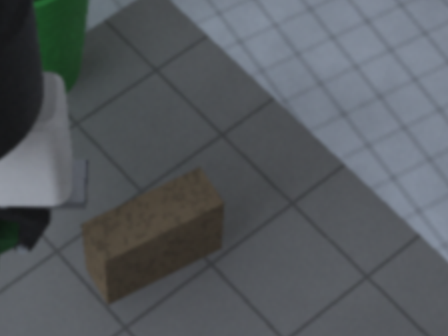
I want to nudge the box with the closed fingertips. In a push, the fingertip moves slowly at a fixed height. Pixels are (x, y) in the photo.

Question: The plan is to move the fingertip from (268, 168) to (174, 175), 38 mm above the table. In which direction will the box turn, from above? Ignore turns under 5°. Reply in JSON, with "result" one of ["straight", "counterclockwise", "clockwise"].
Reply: {"result": "counterclockwise"}

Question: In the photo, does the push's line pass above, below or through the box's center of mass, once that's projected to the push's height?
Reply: Above it

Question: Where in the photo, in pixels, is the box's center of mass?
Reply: (153, 236)
